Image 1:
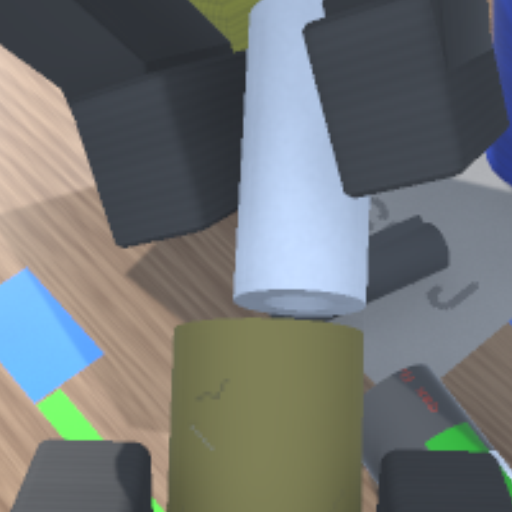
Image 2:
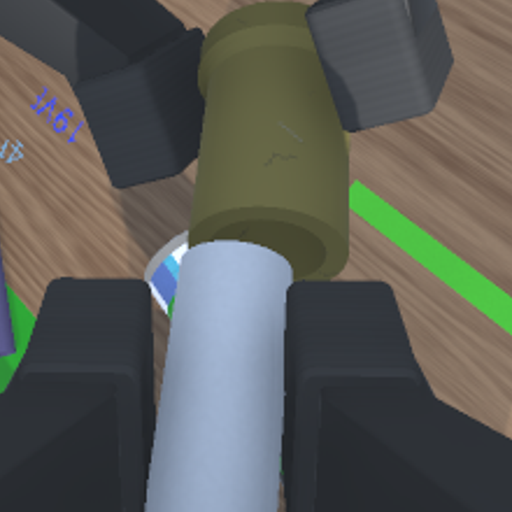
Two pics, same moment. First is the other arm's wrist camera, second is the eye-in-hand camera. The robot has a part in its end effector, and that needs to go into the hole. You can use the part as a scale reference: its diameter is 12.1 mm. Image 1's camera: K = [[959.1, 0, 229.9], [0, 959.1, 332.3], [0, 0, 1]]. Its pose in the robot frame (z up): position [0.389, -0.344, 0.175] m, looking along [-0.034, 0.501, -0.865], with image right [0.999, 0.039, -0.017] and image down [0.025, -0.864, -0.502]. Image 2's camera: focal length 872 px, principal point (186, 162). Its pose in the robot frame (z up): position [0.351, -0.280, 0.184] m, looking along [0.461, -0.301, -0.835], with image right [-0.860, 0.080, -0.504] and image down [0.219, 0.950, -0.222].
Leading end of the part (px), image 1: (299, 303)
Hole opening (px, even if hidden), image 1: (268, 332)
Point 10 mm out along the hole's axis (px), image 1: (270, 227)
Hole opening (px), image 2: (266, 251)
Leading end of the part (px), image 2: (235, 269)
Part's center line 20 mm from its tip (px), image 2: (216, 456)
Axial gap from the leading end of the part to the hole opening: 3 mm
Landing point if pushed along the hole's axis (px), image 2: (237, 249)
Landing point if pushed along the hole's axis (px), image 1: (298, 331)
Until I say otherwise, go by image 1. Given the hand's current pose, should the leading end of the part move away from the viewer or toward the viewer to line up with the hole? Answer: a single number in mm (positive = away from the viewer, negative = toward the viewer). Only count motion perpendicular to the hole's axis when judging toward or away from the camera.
2
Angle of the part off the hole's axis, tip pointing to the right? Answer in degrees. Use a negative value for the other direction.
-1
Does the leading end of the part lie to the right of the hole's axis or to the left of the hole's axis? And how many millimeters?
Right, 3 mm
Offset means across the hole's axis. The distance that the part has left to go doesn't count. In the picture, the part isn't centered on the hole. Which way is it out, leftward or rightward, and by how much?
Rightward, 3 mm
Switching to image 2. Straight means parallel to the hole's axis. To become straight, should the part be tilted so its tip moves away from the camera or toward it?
It should be tilted so its tip moves away from the camera.
